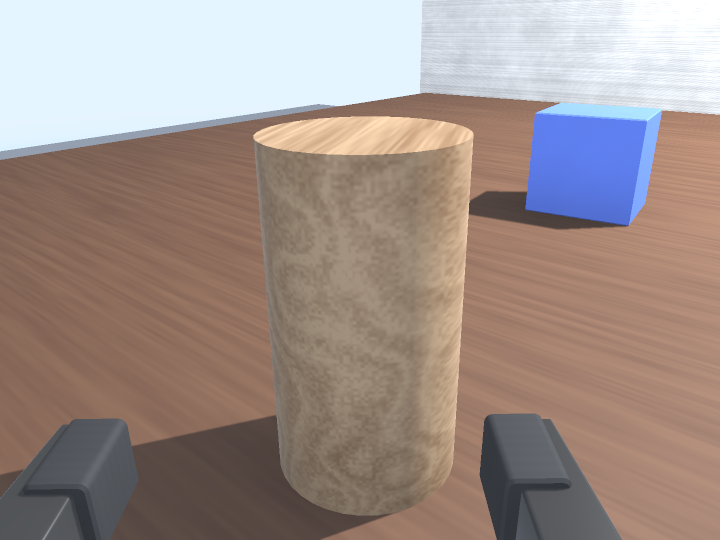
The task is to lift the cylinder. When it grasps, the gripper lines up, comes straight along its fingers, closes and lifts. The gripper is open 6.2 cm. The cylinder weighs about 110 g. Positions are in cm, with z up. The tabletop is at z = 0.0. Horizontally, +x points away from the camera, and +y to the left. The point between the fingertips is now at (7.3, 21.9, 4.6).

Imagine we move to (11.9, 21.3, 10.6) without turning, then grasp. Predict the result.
The fingers miss it, and close on air.

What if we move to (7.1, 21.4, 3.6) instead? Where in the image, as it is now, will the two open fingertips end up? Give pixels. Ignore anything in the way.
(166, 499) and (506, 495)
